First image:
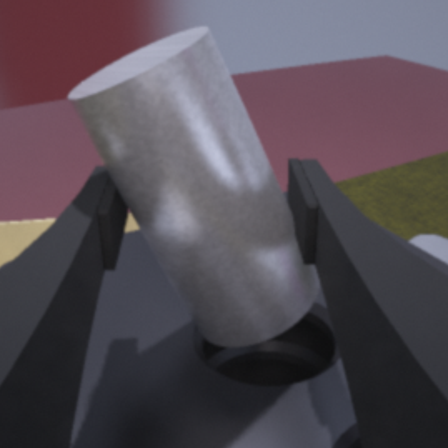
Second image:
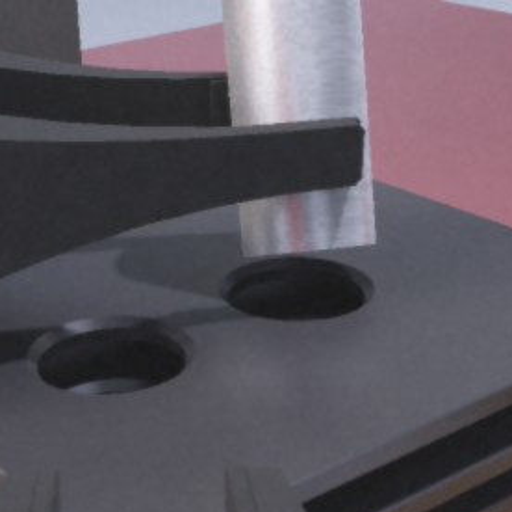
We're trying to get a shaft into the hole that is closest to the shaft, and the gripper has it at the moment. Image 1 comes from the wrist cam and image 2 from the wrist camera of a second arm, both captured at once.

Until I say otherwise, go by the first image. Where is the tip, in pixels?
[257, 300]
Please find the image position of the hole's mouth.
[269, 334]
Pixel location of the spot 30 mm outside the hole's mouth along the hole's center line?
[272, 216]
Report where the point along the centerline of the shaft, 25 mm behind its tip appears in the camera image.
[211, 209]
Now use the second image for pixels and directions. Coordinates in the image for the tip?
[309, 250]
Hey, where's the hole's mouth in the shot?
[296, 287]
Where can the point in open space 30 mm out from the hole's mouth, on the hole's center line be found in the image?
[299, 154]
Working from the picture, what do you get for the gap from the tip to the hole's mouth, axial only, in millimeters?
7.4
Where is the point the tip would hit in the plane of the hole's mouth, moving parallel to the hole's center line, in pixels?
[308, 281]
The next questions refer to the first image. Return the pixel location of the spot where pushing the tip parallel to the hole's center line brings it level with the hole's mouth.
[257, 326]
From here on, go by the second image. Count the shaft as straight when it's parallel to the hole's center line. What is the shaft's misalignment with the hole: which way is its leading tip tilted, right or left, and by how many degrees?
Right, 6 degrees
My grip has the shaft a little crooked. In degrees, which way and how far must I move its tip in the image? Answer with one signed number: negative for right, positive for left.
6°
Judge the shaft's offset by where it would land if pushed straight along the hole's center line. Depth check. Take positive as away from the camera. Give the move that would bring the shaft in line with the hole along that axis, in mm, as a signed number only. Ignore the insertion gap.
-3.3
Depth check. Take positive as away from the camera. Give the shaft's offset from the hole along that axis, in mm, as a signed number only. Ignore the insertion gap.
+3.3
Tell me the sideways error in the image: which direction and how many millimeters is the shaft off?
Right, 2.6 mm
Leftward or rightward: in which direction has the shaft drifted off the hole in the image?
Rightward
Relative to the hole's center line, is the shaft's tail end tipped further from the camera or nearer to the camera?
further
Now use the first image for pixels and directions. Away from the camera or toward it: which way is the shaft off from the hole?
away
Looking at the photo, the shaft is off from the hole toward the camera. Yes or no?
No
